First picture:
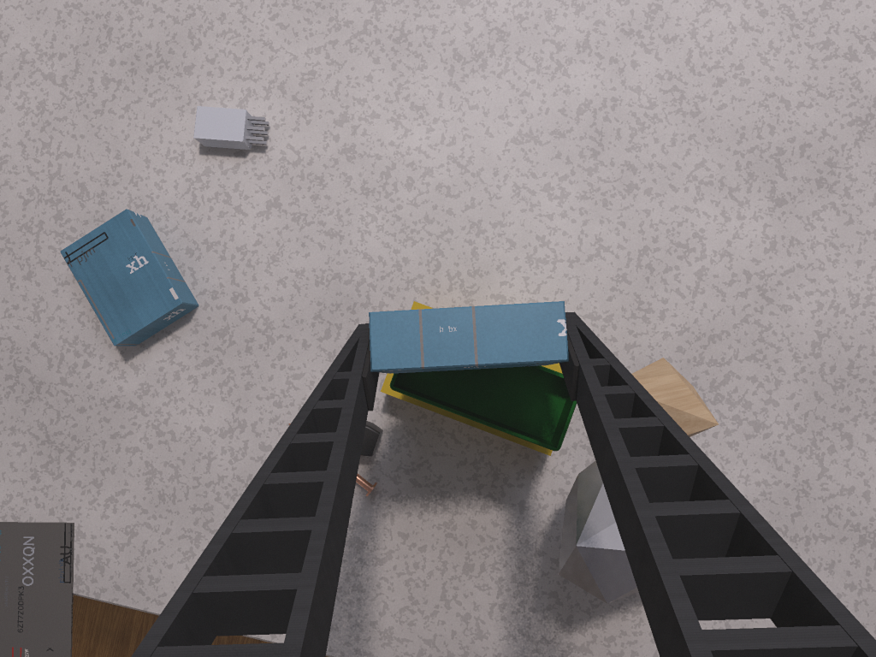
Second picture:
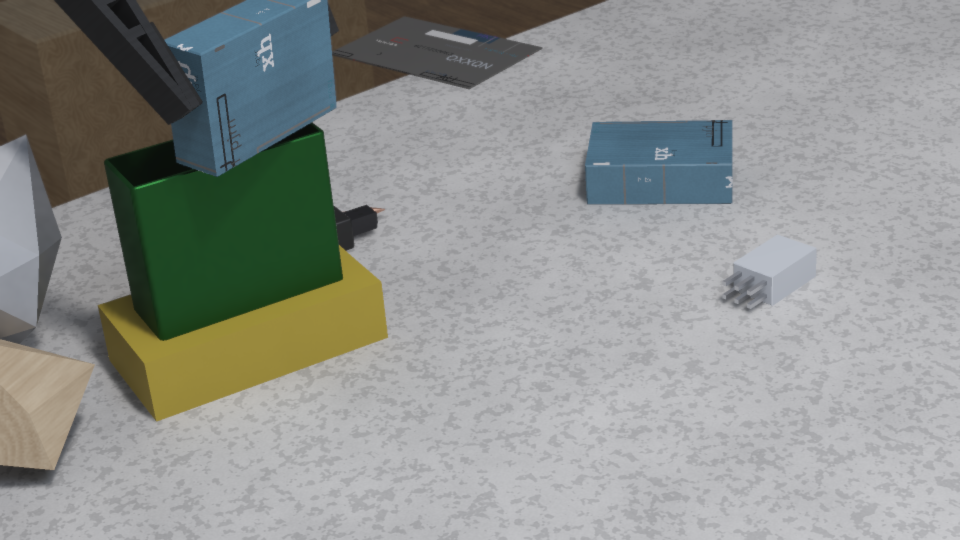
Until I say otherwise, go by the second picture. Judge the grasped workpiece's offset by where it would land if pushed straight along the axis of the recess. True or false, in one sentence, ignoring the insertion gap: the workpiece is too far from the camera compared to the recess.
False, it is not too far from the camera.
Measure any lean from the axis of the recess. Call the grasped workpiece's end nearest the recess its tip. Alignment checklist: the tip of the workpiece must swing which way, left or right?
right
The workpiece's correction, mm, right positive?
-14.1 mm
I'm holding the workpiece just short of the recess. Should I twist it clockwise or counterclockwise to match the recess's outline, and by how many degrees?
Clockwise, 23.4 degrees.
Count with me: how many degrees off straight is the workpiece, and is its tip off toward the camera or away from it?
2.8 degrees, away from the camera.
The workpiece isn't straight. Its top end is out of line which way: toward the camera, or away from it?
toward
